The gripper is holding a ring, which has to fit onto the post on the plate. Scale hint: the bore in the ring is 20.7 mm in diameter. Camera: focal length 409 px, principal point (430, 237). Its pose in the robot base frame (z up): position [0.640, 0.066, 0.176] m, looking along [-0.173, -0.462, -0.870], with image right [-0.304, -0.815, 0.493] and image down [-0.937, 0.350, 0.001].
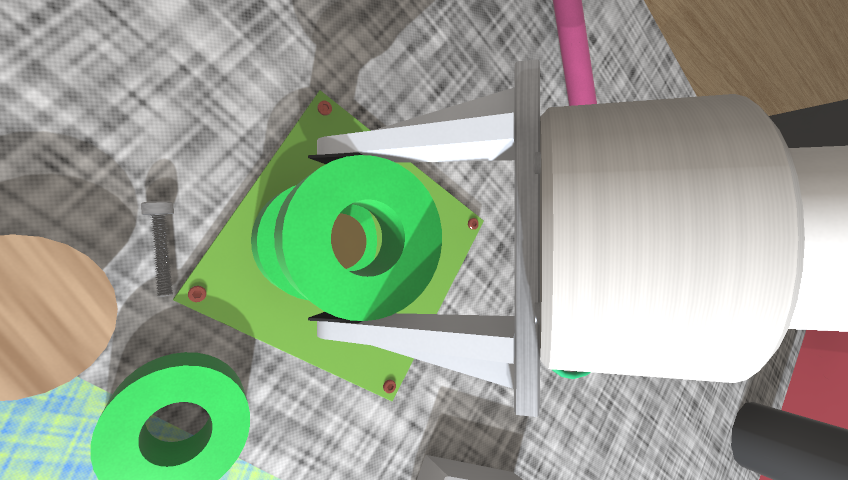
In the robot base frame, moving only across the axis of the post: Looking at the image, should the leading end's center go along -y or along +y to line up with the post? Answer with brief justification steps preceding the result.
Move down in the image ≈ 1.3 mm, along [-0.93, 0.37, 0.00]
Move farther from the camera ≈ -1.1 mm, along [-0.37, -0.93, 0.00]
y: 1.3 × 0.37 + -1.1 × -0.93 = 1.5 mm
Answer: +y

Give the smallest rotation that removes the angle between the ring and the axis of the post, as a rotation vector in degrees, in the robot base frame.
[3, -1, 0]

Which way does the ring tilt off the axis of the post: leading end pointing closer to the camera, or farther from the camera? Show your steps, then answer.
Leading end at (350, 237)
10 mm back along its center line: (360, 237)
If it were straight, that would be at (361, 237)
The difference has a component of 1.6 px closer to the camera
At about 3.32 px/mm, that's 1.6 / 3.32 = 0.5 mm
Its back end leans asin(0.5 / 10) = 3° that way, so its leading end points farther from the camera
Answer: farther

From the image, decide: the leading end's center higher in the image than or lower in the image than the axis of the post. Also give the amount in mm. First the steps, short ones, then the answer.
Leading end at (350, 237), post at (339, 241)
Gap along the axis ≈ 7.4 mm
Pushed straight on, it lands at (343, 237)
Its miss has a component of 4.0 px up in the image
Scale that way ≈ 3.09 px/mm
Offset = 4.0 / 3.09 = 1.3 mm
Answer: 1.3 mm higher

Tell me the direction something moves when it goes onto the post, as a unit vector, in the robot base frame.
[0.00, 0.00, -1.00]

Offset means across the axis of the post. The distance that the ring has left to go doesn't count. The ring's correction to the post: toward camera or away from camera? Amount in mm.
Toward camera, 1.1 mm.

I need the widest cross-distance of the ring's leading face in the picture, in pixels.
144

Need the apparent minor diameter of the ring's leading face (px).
141

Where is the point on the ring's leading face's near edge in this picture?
(274, 236)

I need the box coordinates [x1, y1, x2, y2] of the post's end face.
[311, 213, 366, 269]

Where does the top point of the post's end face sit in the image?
(340, 213)

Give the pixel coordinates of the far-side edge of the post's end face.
(366, 242)

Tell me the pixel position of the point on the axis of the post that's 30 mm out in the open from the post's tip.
(374, 242)

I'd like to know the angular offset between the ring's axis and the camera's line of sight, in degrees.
16

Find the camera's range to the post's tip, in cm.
13.5 cm

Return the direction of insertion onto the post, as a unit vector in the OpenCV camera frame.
[-0.49, 0.00, 0.87]
